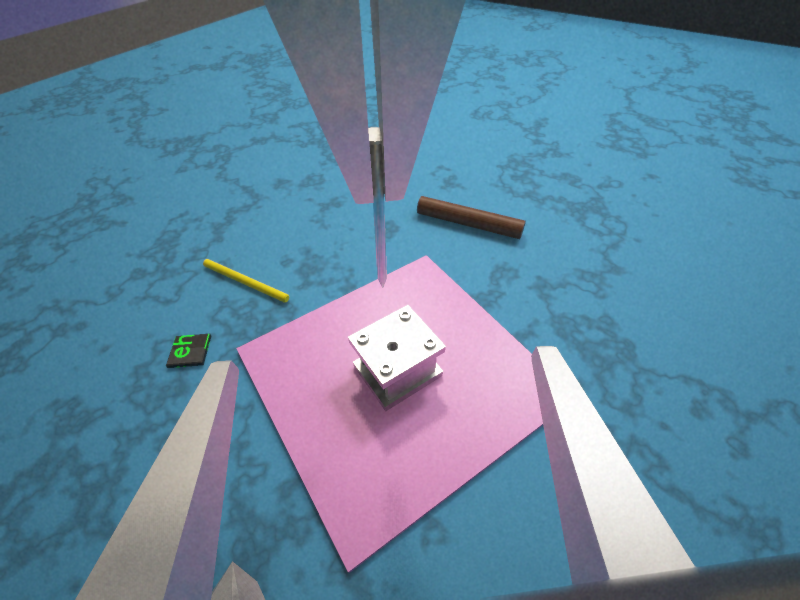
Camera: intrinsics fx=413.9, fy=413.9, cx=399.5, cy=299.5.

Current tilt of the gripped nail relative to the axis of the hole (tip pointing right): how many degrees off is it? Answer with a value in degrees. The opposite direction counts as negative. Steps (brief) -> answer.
Tip at (382, 287)
50 mm back along its center line: (377, 181)
If it were straight, that would be at (374, 182)
The difference has a component of 3.3 px right
At about 3.1 px/mm, that's 3.3 / 3.1 = 1.1 mm
Its tail end leans asin(1.1 / 50) = 1° that way, so its tip points left
Answer: -1

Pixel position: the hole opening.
(392, 346)

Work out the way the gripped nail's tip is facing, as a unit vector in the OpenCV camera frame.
[0.00, 0.66, 0.75]

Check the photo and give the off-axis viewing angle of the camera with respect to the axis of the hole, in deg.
35°

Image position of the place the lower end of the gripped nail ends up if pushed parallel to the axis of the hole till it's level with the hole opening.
(387, 345)

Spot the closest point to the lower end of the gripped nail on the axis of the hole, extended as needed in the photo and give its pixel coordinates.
(388, 287)
